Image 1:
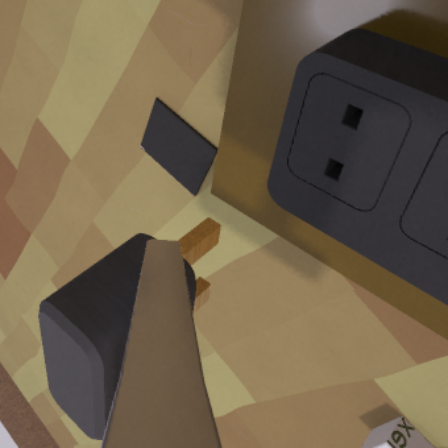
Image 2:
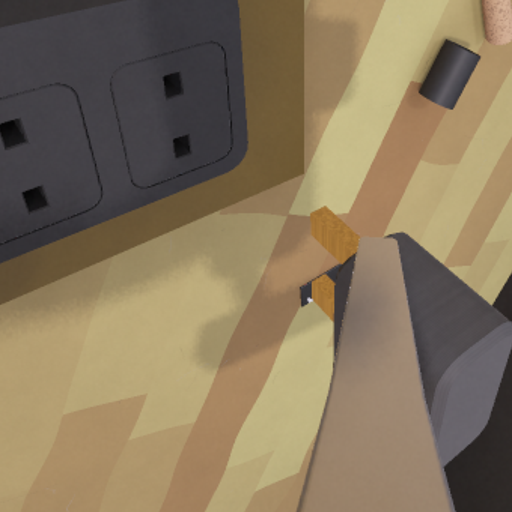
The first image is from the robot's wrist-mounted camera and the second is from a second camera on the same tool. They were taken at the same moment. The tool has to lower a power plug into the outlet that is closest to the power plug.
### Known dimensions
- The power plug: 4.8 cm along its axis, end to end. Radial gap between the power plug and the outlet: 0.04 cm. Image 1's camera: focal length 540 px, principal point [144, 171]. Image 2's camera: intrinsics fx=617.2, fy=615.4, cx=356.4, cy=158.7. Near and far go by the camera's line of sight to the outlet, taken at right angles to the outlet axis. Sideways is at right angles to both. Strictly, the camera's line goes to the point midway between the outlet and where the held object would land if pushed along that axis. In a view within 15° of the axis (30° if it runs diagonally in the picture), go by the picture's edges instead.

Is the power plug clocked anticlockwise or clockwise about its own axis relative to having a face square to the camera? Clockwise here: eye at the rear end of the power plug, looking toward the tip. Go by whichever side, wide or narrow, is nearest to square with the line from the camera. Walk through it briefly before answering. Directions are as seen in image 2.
Across its tip, its midline runs from [310, 257] to [324, 249]
Square to the camera, that would run from [310, 259] to [323, 247]
So it's rolled about 28° clockwise
Answer: clockwise
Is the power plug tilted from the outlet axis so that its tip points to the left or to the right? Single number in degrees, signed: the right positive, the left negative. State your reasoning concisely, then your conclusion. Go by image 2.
Tip at [317, 253]
30 mm back along its center line: [405, 342]
If it were straight, that would be at [405, 342]
The difference has a component of 0.8 px to the right
At about 5.07 px/mm, that's 0.8 / 5.07 = 0.2 mm
Its rear end leans asin(0.2 / 30) = 0° that way
Answer: 0
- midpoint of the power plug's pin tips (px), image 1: [209, 259]
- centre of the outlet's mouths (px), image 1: [342, 144]
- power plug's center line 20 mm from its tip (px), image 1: [157, 303]
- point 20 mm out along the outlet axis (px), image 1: [312, 170]
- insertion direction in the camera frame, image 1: [0.69, -0.43, 0.58]
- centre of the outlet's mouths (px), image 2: [178, 117]
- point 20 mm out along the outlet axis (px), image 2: [210, 150]
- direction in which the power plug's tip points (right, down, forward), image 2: [-0.63, -0.50, 0.60]
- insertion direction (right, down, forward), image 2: [-0.62, -0.50, 0.60]
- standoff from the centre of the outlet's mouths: 71.2 mm
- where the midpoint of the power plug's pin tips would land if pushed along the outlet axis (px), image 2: [177, 112]
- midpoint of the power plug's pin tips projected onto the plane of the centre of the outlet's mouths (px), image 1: [340, 148]
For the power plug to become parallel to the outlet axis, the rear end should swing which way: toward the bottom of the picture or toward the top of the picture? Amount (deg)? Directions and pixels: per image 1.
0 deg
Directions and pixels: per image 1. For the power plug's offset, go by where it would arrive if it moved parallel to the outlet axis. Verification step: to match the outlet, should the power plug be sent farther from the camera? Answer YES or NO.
NO
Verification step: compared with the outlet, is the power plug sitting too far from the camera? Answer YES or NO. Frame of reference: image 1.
YES
